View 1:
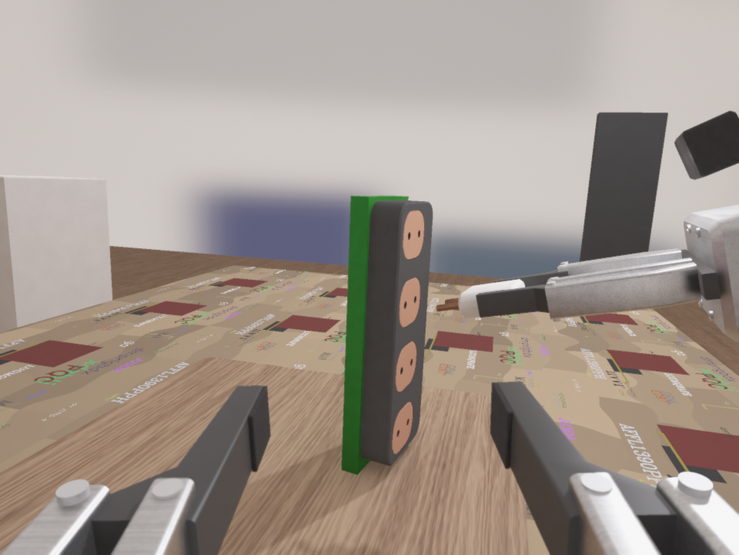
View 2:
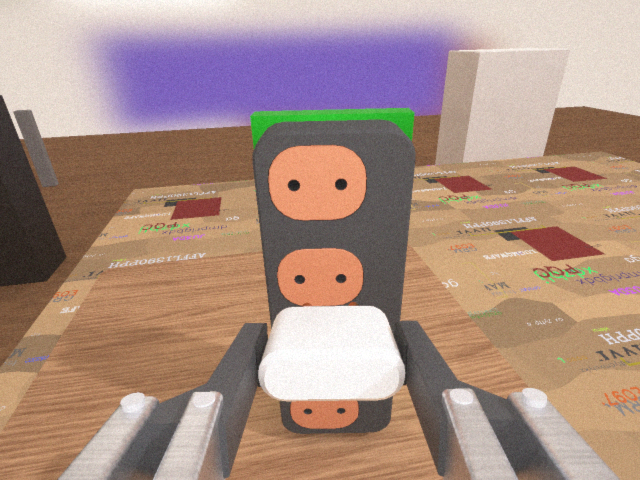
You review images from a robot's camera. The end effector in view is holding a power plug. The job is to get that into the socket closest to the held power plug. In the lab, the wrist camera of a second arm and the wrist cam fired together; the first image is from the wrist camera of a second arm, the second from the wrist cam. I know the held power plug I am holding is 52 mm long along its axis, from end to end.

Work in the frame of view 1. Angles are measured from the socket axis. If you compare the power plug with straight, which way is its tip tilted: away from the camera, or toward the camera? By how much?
Away from the camera, 4 degrees
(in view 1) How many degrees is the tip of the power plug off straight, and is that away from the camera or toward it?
4°, away from the camera
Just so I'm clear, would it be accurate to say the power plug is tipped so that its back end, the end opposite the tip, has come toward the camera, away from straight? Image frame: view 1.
Yes
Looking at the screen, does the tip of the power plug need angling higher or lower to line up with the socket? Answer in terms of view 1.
Higher
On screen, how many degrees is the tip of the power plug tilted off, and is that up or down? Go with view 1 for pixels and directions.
15°, down
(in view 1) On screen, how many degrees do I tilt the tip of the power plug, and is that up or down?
15°, up
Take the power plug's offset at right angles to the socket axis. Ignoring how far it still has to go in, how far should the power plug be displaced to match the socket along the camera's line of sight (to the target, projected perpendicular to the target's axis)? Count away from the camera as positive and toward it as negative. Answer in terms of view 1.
-4.1 mm
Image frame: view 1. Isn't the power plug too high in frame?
Yes
